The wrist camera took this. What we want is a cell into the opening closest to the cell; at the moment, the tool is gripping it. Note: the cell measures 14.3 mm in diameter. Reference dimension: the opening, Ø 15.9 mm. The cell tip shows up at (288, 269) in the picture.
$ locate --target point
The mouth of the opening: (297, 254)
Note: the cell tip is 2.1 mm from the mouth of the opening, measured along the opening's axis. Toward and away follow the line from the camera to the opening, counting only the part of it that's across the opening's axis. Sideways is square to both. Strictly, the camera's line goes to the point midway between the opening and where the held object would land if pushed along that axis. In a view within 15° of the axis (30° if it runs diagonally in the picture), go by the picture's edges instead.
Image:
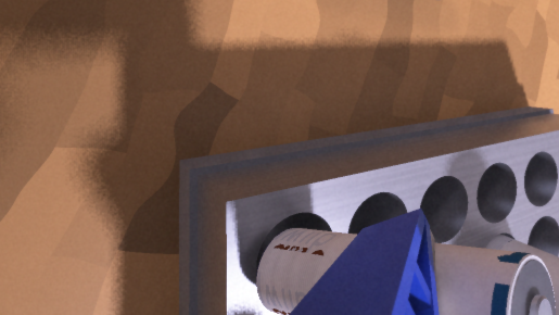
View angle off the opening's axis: 31°
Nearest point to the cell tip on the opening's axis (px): (301, 258)
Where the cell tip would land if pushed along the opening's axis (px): (284, 265)
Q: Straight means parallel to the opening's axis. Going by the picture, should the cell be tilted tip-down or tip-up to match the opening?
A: tip-up
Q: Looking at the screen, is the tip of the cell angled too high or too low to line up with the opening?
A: Too low
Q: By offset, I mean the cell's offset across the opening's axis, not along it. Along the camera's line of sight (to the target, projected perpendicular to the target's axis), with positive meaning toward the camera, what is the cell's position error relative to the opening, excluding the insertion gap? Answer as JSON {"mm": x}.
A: {"mm": 0.8}
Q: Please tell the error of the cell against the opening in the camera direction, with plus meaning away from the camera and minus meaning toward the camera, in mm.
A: -0.8 mm
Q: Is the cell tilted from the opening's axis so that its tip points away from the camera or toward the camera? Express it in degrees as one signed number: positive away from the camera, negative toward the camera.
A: -5
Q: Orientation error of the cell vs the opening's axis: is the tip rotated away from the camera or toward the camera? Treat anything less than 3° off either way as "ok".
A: Toward
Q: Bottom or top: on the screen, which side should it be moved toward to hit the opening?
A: top
